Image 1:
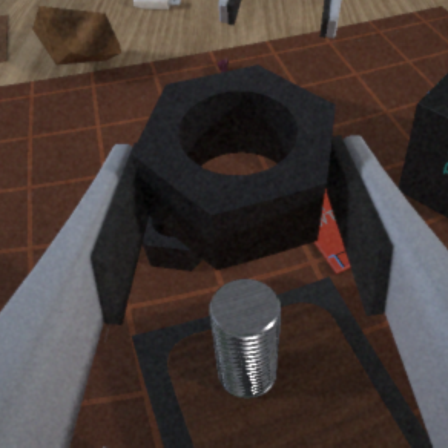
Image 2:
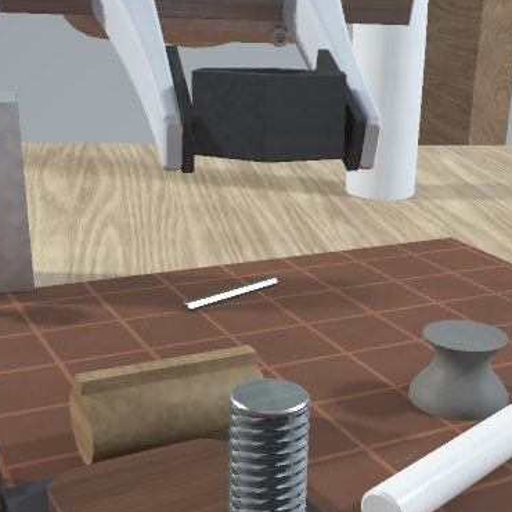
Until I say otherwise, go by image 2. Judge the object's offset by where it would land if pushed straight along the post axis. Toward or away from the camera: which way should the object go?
Toward the camera

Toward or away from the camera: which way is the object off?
Away from the camera

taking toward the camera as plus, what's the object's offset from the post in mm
-5.3 mm

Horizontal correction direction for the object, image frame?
right

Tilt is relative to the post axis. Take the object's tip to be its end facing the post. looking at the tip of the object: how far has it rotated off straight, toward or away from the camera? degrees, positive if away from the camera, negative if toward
-3°

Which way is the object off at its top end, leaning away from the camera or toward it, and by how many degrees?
Away from the camera, 3°

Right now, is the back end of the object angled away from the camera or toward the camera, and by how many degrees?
Away from the camera, 3 degrees
